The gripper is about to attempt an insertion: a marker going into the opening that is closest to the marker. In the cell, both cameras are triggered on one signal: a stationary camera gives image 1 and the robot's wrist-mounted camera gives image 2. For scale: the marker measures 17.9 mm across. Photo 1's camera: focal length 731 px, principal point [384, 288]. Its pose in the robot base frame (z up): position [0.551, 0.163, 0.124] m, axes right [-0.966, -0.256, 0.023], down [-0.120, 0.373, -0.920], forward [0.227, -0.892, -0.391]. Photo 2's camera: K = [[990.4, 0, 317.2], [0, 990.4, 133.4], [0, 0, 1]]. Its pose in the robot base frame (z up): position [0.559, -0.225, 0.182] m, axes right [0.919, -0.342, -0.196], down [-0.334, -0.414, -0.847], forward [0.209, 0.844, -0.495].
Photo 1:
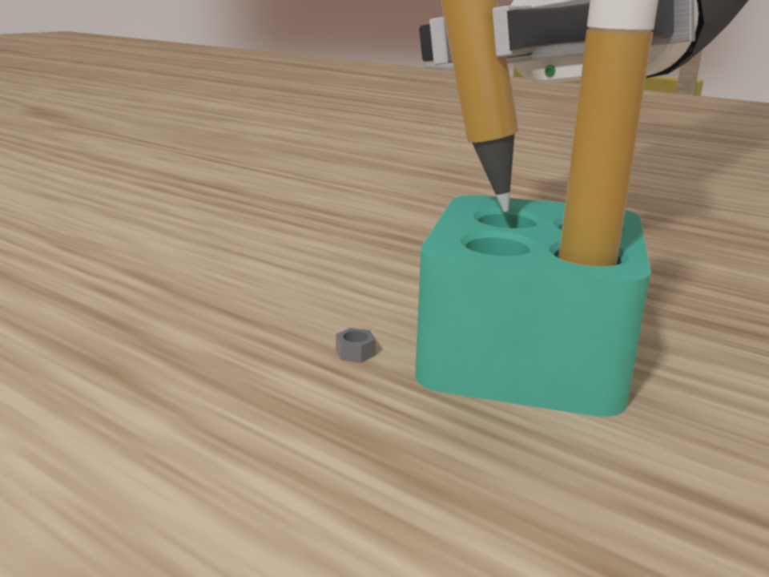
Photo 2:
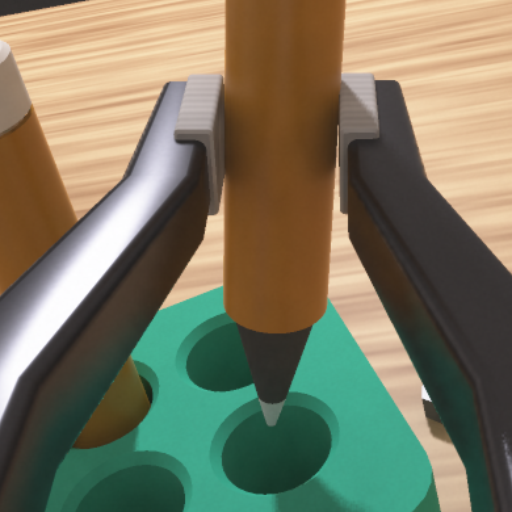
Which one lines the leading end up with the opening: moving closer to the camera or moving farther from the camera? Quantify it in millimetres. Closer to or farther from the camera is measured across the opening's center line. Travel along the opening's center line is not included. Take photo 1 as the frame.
1.5 mm farther

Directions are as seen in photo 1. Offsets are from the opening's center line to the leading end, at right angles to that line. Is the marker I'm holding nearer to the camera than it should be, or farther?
It's nearer than it should be.

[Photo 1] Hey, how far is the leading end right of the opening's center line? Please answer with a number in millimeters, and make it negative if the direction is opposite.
-0.7

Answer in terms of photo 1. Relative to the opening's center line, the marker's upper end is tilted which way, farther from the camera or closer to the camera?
farther

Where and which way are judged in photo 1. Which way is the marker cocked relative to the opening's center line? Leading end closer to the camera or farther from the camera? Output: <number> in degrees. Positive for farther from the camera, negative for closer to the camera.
-2

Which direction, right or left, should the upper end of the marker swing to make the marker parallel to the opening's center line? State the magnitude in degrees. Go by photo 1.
15° right

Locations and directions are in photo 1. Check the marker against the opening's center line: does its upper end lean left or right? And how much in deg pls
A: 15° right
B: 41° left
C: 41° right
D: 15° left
D
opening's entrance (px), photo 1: [507, 217]
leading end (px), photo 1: [505, 210]
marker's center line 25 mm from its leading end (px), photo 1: [493, 141]
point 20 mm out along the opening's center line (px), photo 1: [512, 162]
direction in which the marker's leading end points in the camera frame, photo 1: [0.22, 0.92, 0.31]
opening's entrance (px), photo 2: [274, 441]
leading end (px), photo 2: [271, 422]
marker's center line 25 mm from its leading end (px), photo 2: [275, 311]
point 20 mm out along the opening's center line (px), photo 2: [249, 361]
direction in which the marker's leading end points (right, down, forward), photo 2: [-0.05, 0.90, 0.44]
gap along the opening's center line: 2.9 mm
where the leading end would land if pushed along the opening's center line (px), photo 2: [274, 433]
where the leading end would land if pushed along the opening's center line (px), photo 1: [505, 218]

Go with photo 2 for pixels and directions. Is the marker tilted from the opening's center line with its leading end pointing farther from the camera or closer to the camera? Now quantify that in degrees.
1° closer
